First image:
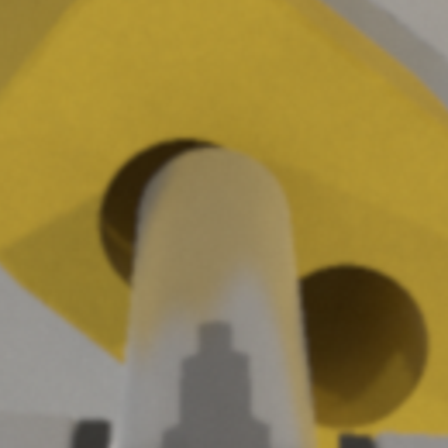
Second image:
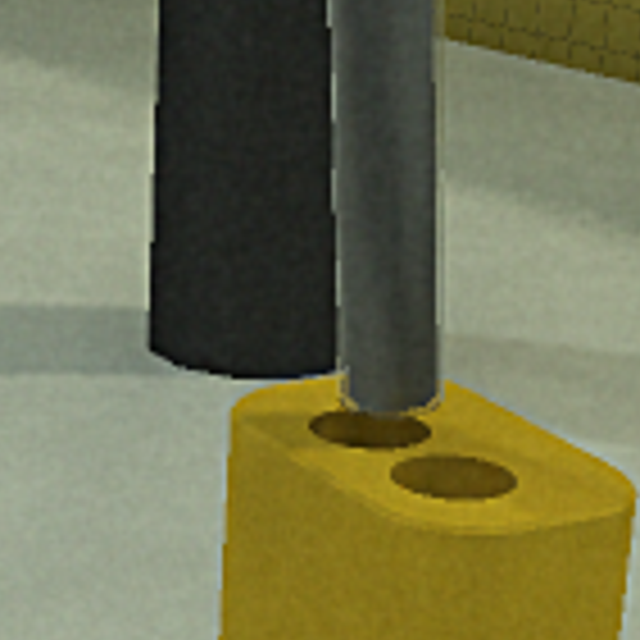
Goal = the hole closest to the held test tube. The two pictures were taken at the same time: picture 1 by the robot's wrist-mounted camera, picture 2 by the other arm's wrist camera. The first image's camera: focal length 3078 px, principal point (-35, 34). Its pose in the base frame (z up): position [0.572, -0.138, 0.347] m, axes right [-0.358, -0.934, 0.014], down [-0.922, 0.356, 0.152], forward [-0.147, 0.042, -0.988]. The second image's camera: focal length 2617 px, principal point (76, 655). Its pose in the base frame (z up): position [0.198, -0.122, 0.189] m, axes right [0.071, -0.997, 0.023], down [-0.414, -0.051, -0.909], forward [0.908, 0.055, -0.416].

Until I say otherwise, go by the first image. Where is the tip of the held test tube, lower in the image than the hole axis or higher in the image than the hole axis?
higher
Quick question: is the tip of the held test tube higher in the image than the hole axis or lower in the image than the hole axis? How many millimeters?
higher, 0.9 mm
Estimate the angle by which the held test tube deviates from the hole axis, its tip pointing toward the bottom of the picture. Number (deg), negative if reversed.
0
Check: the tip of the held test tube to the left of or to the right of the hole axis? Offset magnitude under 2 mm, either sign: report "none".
right
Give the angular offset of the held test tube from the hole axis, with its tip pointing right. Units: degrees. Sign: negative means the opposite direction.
+5
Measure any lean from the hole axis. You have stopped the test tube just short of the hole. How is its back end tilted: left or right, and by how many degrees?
Left, 5°
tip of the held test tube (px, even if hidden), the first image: (214, 219)
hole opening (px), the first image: (183, 222)
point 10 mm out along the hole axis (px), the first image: (193, 246)
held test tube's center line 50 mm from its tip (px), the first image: (215, 371)
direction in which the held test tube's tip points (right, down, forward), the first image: [0.08, -0.16, 0.98]
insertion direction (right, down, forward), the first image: [-0.01, -0.15, 0.99]
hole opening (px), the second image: (369, 428)
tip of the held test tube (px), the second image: (392, 405)
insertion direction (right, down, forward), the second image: [-0.02, 0.91, 0.42]
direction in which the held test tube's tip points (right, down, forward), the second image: [0.06, 0.92, 0.39]
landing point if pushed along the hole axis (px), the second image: (390, 429)
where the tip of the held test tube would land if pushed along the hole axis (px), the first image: (210, 211)
